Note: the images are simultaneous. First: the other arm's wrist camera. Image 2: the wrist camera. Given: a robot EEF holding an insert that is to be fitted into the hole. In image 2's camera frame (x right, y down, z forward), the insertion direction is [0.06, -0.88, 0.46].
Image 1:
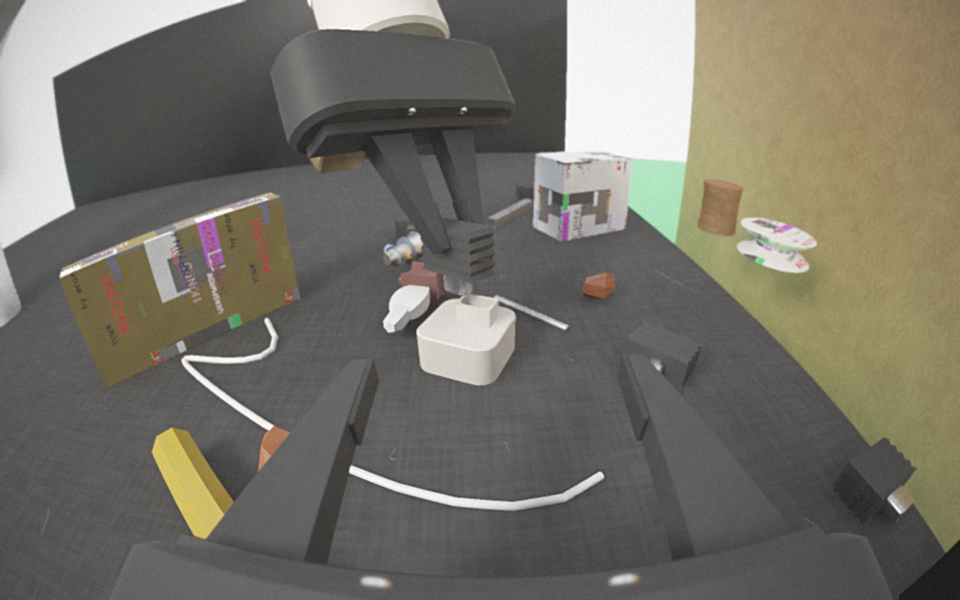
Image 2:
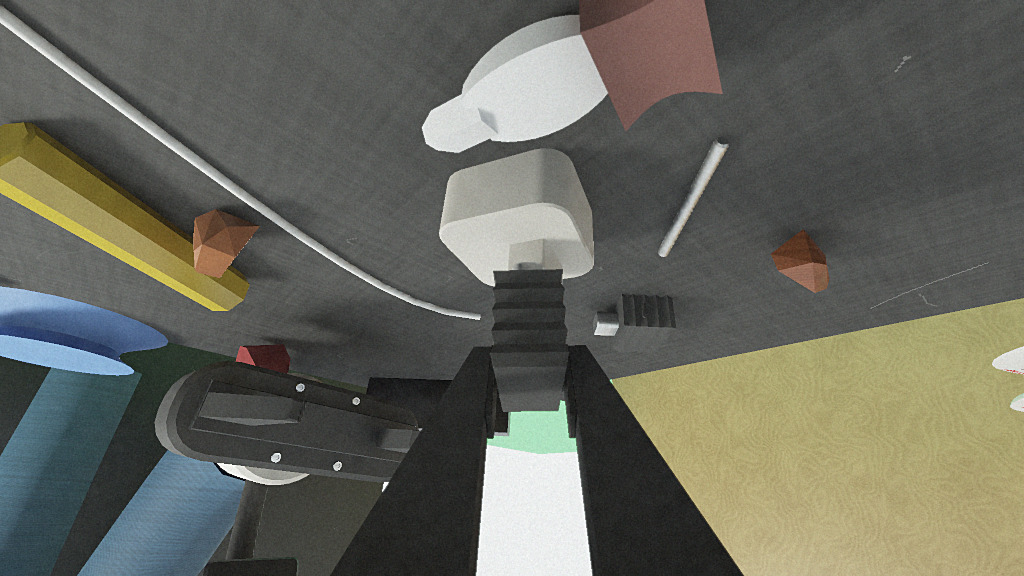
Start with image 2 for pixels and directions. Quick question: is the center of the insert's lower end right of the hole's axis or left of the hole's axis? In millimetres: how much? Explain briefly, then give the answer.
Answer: Tip at (528, 276), hole at (535, 284)
Gap along the axis ≈ 3.5 mm
Pushed straight in, it lands at (528, 266)
Its miss has a component of 7.8 px left
Scale that way ≈ 3.17 px/mm
Offset = 7.8 / 3.17 = 2.5 mm
Answer: left, 2.5 mm

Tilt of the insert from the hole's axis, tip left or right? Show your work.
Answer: Tip at (528, 276)
30 mm back along its center line: (529, 371)
If it were straight, that would be at (523, 373)
The difference has a component of 6.5 px right
At about 3.78 px/mm, that's 6.5 / 3.78 = 1.7 mm
Its back end leans asin(1.7 / 30) = 3° that way, so its tip points left
Answer: left

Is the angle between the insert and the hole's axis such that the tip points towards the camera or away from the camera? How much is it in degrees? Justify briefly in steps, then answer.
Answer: If it were straight, the insert would be seen about 61° from end-on
It's seen about 56° from end-on
Its back end leans 61 - 56 = 5° towards the camera, so its tip points away from the camera
Answer: away, 5°

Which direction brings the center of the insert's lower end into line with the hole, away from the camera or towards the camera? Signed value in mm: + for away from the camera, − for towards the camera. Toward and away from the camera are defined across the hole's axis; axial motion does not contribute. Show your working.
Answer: Image 2: tip at (528, 276), hole at (535, 284)
Image 1: tip at (458, 290), hole at (477, 301)
Let g be the gap along the axis, d the offset away from image 2's camera, and s the offset to the right in image 2
s ≈ -2.5 mm
In image 2 it looks -2.4 mm out along the axis: 0.88 g + 0.48 d = -2.4
In image 1 it looks 6.1 mm out along the axis: 0.88 g - 0.34 d + 0.34 s = 6.1
Solving: g = 3.5 mm, d = -11.4 mm
Answer: 11.4

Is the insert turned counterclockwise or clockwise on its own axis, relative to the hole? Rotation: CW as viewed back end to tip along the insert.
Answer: clockwise

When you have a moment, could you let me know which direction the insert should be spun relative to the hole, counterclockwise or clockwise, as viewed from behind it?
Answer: Counterclockwise

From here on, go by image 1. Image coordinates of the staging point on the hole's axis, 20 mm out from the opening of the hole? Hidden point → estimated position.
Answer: (476, 266)

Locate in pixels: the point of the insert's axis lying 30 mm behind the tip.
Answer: (455, 235)

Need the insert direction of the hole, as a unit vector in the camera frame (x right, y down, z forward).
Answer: [0.02, 0.88, 0.48]

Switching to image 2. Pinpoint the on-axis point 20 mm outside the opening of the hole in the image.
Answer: (533, 341)

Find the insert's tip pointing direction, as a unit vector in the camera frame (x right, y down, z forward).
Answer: [0.00, -0.85, 0.53]

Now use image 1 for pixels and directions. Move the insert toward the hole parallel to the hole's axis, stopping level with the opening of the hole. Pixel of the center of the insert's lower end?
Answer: (458, 296)
